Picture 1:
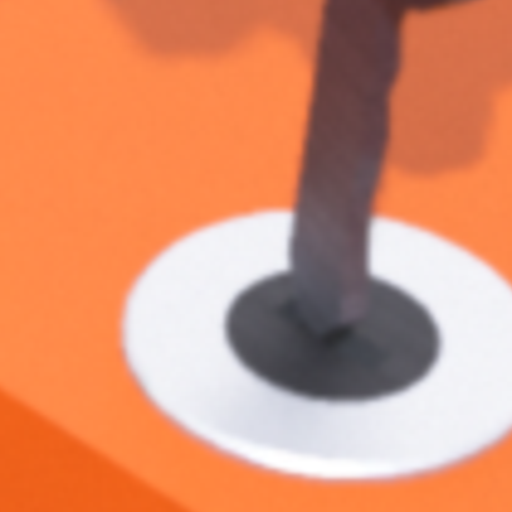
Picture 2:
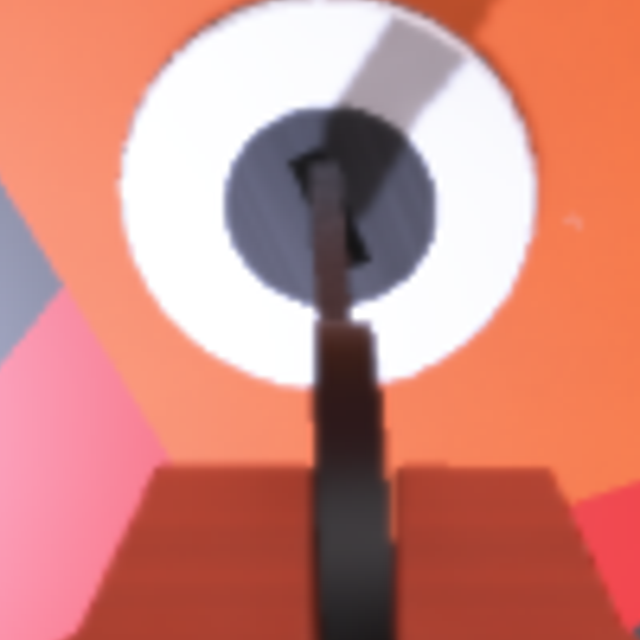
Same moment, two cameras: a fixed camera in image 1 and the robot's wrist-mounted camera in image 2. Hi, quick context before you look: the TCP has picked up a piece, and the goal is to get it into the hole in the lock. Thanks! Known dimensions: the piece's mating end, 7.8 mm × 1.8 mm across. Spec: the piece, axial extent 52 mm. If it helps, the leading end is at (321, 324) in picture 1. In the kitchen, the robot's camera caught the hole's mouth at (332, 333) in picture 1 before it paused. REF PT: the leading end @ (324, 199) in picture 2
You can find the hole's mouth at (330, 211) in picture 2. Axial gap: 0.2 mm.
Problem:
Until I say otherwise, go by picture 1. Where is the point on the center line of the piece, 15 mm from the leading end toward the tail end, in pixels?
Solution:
(350, 136)
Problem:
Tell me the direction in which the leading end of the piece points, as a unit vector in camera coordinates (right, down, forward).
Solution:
[-0.02, 0.80, 0.60]
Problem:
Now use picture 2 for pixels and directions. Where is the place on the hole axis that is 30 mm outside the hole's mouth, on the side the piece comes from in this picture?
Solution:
(334, 489)
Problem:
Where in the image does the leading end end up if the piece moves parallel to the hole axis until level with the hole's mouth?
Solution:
(324, 198)
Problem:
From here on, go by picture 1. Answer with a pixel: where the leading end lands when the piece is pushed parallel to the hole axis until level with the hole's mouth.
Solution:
(321, 326)
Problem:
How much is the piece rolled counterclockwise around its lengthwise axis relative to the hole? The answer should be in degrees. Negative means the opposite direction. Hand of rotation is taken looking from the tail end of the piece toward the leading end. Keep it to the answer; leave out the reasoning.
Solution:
-23
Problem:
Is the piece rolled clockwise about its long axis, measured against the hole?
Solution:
yes
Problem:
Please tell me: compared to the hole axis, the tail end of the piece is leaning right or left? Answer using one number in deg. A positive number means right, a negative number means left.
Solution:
1
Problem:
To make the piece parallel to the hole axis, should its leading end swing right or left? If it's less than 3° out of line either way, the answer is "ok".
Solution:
ok
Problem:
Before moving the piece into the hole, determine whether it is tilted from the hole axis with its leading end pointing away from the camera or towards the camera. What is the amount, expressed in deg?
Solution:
1° towards
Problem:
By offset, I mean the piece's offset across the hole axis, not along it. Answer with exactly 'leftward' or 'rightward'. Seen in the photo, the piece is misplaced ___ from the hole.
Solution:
leftward
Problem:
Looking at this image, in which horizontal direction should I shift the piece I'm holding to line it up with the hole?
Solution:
To the right.
